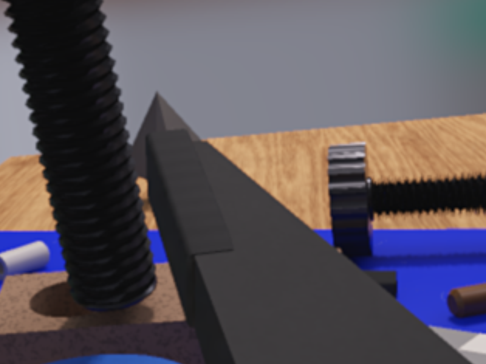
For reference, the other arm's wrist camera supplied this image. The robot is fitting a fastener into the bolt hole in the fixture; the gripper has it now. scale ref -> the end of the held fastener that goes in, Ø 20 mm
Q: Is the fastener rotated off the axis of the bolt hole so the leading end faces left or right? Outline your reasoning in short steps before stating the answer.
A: Leading end at (115, 289)
50 mm back along its center line: (68, 77)
If it were straight, that would be at (85, 68)
The difference has a component of 18.0 px left
At about 4.88 px/mm, that's 18.0 / 4.88 = 3.7 mm
Its tail end leans asin(3.7 / 50) = 4° that way, so its leading end points right
Answer: right
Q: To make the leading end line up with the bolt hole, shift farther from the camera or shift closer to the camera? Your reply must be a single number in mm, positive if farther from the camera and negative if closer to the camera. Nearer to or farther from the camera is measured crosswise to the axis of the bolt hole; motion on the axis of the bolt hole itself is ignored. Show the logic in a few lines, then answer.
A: Leading end at (115, 289), bolt hole at (73, 297)
Gap along the axis ≈ 4.3 mm
Pushed straight in, it lands at (117, 307)
Its miss has a component of 16.2 px closer to the camera
Scale that way ≈ 1.82 px/mm
Offset = 16.2 / 1.82 = 8.9 mm
Answer: 8.9
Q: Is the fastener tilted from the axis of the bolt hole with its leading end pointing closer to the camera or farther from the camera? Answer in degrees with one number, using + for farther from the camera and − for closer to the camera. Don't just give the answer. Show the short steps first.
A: If it were straight, the fastener would be seen about 66° from end-on
It's seen about 61° from end-on
Its tail end leans 66 - 61 = 5° closer to the camera, so its leading end points farther from the camera
Answer: 5
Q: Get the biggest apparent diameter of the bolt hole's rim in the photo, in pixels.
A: 91 px
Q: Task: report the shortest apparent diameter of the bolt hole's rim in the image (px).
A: 37 px
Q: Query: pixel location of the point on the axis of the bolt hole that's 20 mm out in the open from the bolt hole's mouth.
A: (61, 216)
